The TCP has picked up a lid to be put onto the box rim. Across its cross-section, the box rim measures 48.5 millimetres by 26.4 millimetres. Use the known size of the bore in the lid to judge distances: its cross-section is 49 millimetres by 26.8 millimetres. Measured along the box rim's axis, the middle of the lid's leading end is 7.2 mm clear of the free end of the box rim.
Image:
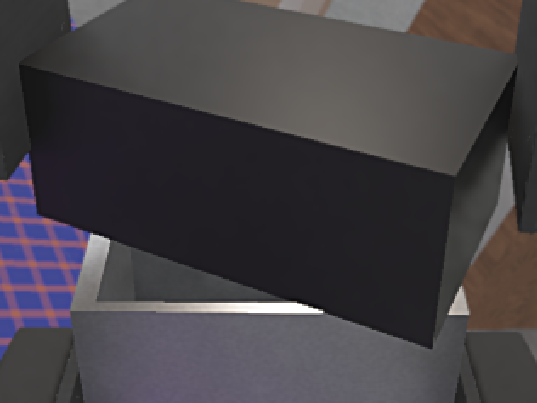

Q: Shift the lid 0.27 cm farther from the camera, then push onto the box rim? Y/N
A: No. Swing the lid's tail end 3° closer to the camera, pivoting on its leading end. Roll it 26° counterclockwise, as seen from its tail end. Then make that move, and push it straight on.
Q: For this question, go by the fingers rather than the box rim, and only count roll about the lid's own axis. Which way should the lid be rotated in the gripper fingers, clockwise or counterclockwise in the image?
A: Counterclockwise
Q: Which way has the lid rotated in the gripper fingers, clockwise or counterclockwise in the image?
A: Clockwise
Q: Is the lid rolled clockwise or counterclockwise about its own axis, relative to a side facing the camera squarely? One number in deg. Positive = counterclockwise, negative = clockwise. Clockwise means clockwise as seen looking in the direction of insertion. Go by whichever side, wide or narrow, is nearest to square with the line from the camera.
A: -26
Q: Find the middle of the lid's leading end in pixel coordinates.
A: [270, 211]
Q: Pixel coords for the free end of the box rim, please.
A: [269, 240]
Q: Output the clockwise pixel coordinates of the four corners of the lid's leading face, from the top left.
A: [37, 216], [161, 116], [497, 206], [431, 351]
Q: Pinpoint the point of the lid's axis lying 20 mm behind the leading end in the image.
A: [272, 70]
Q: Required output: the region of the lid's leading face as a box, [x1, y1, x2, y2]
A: [37, 116, 497, 351]
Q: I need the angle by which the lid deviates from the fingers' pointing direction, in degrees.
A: 3°
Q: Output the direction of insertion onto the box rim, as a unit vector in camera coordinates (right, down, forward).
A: [0.00, 0.85, 0.52]
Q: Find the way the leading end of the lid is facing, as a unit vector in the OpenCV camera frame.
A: [-0.01, 0.88, 0.47]
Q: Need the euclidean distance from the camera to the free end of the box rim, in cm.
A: 11.8 cm
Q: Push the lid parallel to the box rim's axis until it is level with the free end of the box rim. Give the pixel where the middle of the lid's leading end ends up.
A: [270, 254]
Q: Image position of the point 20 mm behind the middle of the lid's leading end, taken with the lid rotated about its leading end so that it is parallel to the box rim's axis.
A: [271, 75]
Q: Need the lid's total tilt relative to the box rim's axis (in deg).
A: 3°
